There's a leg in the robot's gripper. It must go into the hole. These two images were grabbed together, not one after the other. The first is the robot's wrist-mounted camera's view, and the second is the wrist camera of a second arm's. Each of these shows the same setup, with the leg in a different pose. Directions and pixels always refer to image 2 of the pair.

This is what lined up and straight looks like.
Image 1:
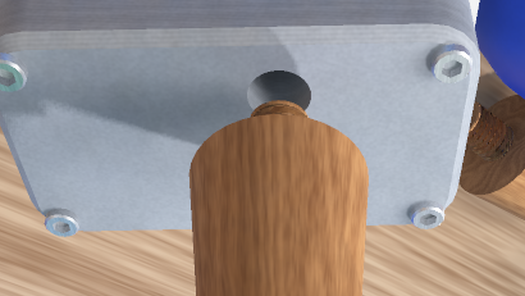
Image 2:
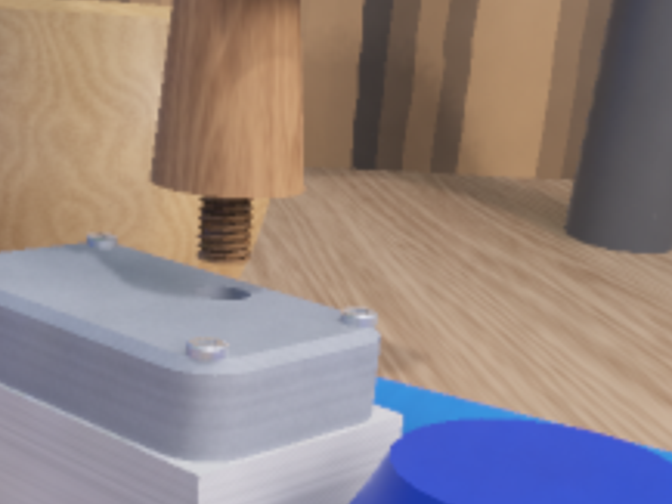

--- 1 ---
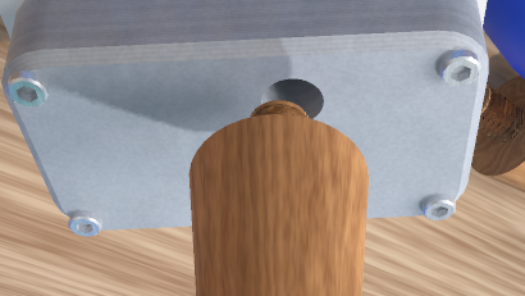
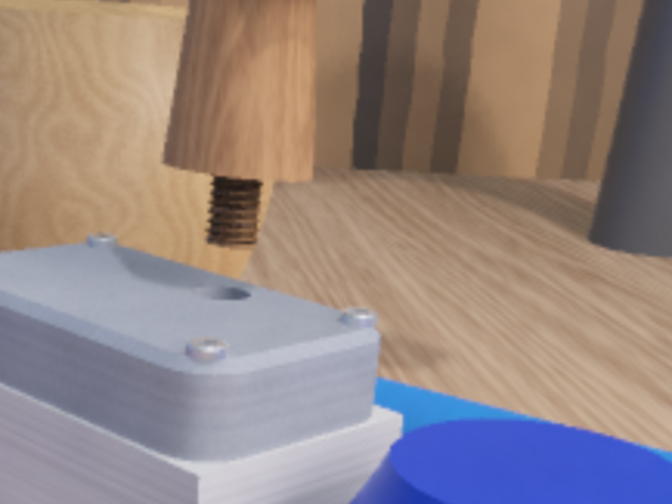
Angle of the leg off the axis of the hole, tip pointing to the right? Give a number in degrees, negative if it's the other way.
-2
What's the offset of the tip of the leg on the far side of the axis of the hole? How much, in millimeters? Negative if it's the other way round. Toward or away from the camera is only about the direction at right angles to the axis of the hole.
4
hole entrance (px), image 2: (221,293)
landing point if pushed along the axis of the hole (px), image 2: (228,288)
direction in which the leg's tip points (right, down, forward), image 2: [-0.10, 0.92, 0.38]

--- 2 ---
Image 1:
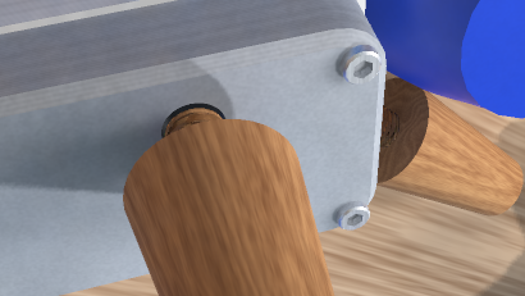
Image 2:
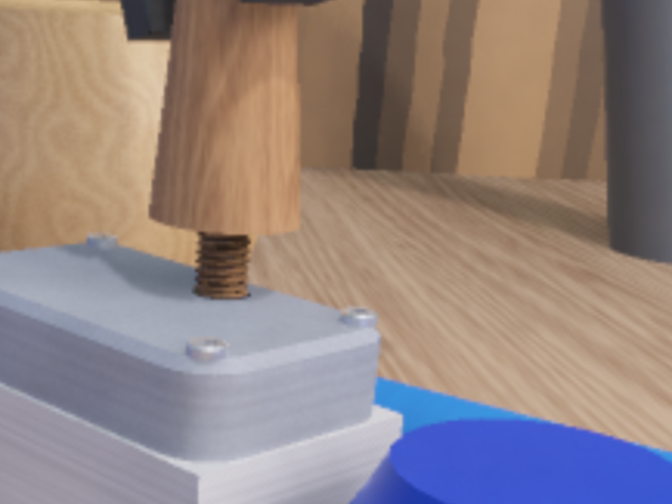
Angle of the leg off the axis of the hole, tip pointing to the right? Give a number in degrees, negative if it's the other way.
0
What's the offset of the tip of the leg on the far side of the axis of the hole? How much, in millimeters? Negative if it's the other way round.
0
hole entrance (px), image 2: (221,293)
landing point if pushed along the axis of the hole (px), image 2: (220,293)
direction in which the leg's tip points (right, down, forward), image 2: [-0.07, 0.90, 0.42]

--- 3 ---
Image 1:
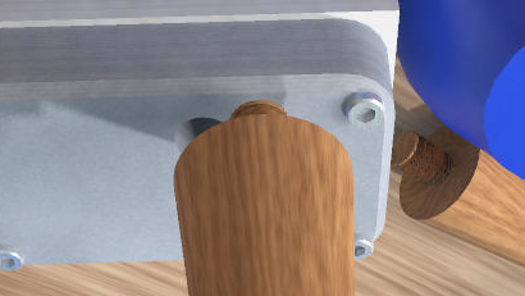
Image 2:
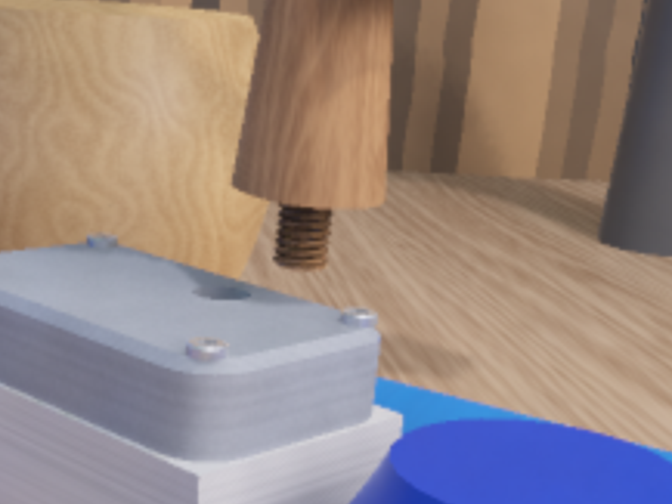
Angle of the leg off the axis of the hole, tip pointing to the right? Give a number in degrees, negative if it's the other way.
-2
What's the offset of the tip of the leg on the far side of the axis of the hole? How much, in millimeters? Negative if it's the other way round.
0
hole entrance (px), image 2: (221,293)
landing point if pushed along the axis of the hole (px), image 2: (296,298)
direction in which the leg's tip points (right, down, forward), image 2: [-0.10, 0.88, 0.46]
